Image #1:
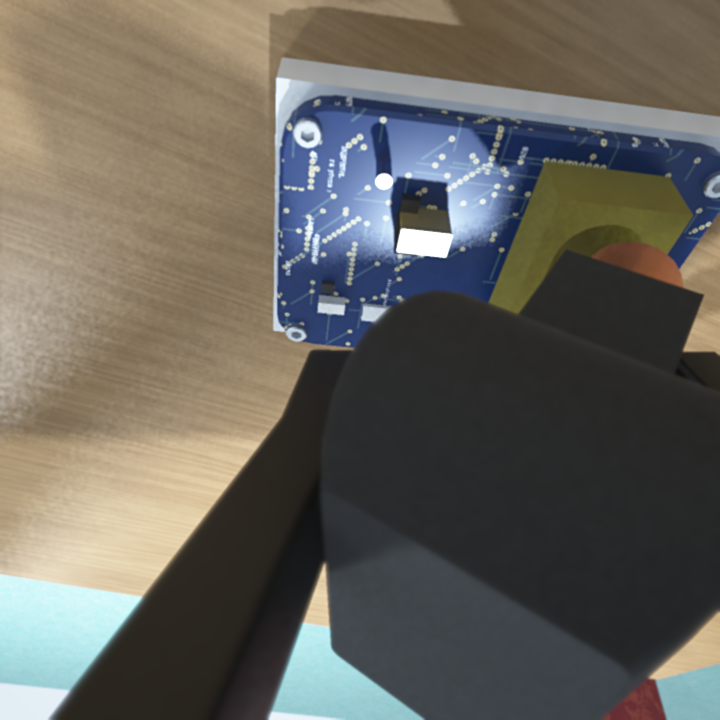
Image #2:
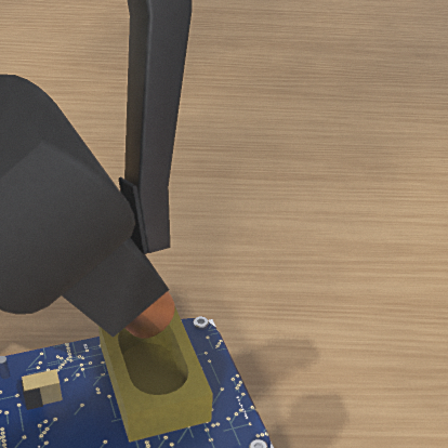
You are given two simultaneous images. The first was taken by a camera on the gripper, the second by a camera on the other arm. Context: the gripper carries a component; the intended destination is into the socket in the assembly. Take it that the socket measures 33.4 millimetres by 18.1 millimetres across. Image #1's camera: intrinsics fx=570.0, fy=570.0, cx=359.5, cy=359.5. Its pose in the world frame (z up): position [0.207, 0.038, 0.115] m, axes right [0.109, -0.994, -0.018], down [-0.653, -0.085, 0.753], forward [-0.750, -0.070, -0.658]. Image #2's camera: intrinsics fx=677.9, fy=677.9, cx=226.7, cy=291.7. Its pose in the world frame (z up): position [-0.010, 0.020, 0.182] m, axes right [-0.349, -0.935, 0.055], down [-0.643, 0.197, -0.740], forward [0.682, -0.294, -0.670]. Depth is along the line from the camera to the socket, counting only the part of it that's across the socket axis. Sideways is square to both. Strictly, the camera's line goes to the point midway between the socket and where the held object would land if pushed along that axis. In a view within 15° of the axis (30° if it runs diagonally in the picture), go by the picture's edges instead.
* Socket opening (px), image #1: (581, 290)
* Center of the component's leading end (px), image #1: (618, 313)
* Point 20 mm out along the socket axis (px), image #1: (606, 361)
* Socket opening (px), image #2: (152, 354)
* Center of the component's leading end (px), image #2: (144, 301)
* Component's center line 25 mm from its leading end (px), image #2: (94, 256)
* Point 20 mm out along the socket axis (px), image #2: (151, 308)
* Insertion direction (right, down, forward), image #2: [-0.05, 0.74, 0.67]
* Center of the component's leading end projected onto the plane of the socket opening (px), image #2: (145, 336)
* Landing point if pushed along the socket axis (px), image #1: (596, 260)
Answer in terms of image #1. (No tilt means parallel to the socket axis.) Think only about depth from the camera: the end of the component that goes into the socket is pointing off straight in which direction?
Away from the camera
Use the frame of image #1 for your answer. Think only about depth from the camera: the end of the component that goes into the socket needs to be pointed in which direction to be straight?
Toward the camera
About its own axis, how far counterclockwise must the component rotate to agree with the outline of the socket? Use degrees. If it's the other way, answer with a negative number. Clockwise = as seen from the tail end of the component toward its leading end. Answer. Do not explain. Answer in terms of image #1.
-8
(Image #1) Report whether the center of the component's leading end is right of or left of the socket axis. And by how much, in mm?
4.8 mm right
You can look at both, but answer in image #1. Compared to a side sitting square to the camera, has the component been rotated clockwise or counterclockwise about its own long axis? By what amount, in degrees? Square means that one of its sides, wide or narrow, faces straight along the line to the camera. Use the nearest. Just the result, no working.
4° counterclockwise
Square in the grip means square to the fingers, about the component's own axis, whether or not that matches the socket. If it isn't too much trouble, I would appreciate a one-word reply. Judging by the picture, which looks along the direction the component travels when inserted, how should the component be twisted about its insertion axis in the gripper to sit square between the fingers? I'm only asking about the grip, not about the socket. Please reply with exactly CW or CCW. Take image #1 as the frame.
CCW
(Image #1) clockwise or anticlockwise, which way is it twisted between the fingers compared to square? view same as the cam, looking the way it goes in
clockwise
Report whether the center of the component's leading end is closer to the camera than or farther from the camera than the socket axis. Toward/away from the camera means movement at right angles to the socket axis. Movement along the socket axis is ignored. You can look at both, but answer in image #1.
Closer
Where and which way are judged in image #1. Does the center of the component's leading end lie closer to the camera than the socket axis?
Yes
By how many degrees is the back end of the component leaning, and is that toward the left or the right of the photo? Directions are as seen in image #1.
25°, toward the left.
